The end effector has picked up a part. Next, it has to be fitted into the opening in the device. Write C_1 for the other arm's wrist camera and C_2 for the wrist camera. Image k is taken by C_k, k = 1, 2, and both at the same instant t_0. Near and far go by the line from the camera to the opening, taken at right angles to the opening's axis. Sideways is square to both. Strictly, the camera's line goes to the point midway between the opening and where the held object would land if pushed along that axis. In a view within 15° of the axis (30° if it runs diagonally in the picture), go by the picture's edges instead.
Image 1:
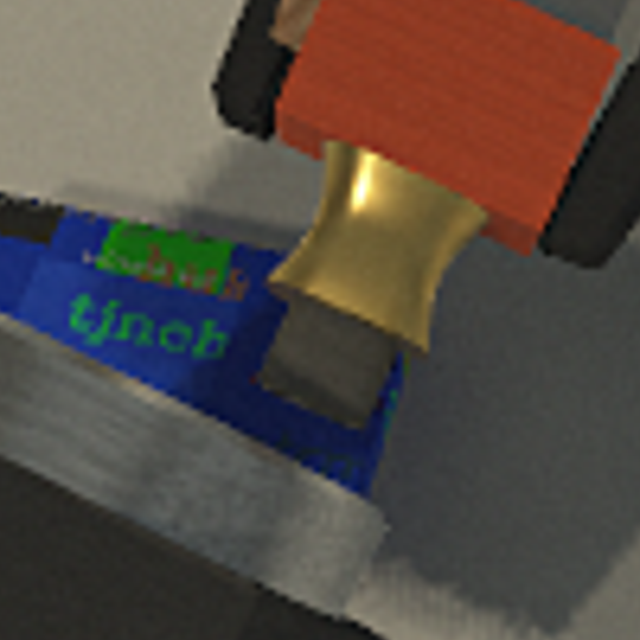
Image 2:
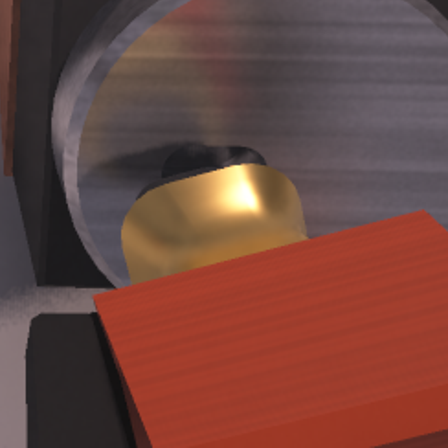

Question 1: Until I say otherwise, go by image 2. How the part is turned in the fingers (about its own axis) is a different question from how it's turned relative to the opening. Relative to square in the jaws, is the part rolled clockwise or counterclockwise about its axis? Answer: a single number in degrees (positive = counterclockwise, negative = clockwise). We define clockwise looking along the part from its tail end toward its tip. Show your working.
Across its tip, its midline runs from [136, 212] to [235, 186]
Square in the fingers, that would run from [135, 199] to [236, 199]
So it's rolled about 17° counterclockwise
=> 17
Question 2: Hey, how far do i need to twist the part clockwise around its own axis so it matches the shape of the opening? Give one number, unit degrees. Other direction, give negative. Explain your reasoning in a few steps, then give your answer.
Across its tip, its midline runs from [136, 212] to [235, 186]
Matched to the opening, that would run from [135, 199] to [236, 199]
So it's rolled about 17° counterclockwise
=> 17
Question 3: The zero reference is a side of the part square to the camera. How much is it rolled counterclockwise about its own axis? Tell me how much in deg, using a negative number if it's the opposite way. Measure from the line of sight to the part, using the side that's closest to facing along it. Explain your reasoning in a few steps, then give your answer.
Across its tip, its midline runs from [136, 212] to [235, 186]
Square to the camera, that would run from [141, 224] to [230, 173]
So it's rolled about 17° clockwise
=> -17
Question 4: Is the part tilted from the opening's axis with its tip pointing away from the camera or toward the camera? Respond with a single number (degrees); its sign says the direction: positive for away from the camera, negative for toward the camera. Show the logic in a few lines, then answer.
If it were straight, the part would be seen about 31° from end-on
It's seen about 33° from end-on
Its tail end leans 33 - 31 = 2° away from the camera, so its tip points toward the camera
=> -2
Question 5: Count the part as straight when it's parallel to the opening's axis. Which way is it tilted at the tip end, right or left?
left
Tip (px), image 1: [309, 407]
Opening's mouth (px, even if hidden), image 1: [242, 439]
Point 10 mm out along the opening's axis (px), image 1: [279, 365]
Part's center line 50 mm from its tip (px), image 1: [476, 24]
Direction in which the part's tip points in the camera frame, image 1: [-0.40, 0.91, 0.03]
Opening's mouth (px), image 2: [214, 173]
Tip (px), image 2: [185, 199]
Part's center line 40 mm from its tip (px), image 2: [318, 404]
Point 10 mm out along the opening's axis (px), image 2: [236, 209]
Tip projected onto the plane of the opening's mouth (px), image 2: [172, 175]
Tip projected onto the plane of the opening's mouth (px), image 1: [283, 460]
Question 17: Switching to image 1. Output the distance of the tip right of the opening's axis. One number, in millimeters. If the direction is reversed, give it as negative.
5.4
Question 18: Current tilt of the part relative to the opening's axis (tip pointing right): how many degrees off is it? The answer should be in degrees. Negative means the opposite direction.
3
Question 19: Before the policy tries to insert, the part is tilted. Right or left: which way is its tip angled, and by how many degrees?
Right, 3 degrees
